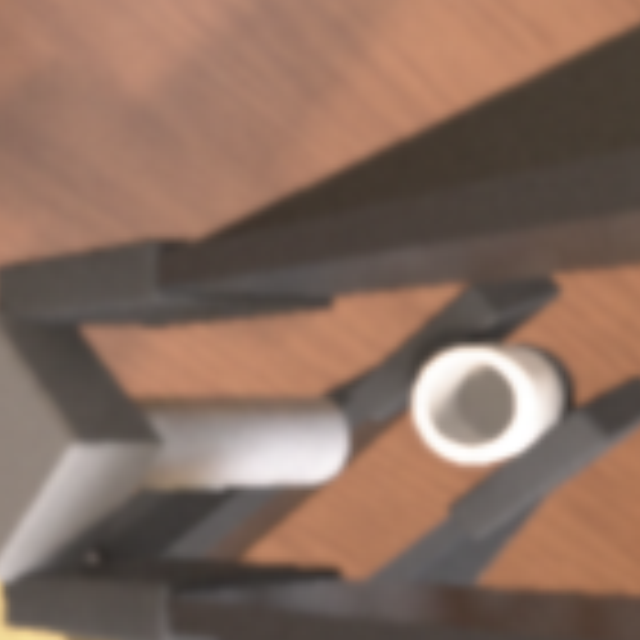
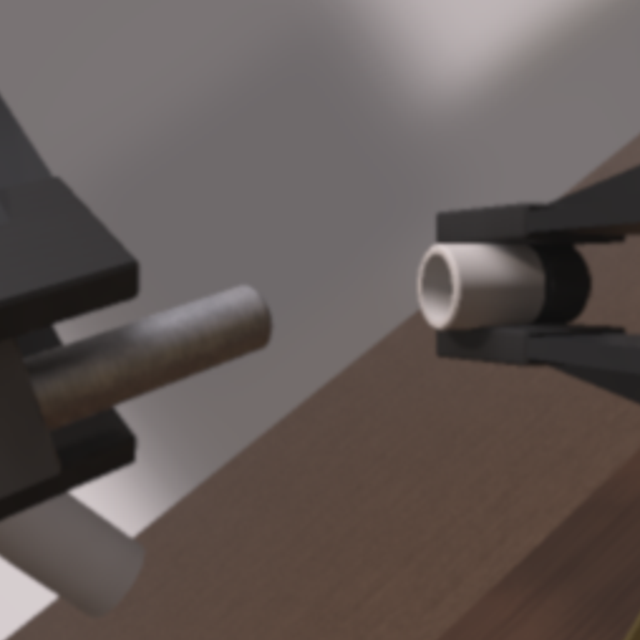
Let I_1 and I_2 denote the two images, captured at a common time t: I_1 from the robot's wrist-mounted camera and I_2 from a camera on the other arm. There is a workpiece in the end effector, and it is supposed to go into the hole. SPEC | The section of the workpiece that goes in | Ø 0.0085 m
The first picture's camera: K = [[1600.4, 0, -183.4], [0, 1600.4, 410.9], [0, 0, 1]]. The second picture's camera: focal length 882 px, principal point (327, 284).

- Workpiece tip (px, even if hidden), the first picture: (318, 437)
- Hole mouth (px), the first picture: (470, 403)
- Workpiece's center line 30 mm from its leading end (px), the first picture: (87, 443)
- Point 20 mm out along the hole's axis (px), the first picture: (415, 413)
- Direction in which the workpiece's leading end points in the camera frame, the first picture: [0.84, -0.01, 0.54]
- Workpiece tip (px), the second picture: (257, 315)
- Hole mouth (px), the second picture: (436, 287)
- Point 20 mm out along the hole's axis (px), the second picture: (307, 291)
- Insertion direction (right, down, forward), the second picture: [0.93, -0.03, 0.35]
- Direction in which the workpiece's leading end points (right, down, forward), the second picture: [0.78, -0.28, 0.56]
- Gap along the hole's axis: 29 mm
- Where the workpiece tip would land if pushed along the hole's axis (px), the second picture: (458, 306)
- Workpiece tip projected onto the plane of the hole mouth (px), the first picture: (408, 420)
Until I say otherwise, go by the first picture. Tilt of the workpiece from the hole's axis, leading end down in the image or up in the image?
Down
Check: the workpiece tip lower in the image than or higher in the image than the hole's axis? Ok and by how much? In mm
Lower, 1 mm
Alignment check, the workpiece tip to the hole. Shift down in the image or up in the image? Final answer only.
Up
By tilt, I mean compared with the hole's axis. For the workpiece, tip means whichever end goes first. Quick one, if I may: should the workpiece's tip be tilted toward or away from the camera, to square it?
Away
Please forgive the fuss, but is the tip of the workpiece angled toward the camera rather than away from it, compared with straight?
Yes
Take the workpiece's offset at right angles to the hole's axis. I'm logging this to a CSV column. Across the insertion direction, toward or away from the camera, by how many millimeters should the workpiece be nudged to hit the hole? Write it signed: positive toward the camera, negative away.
7
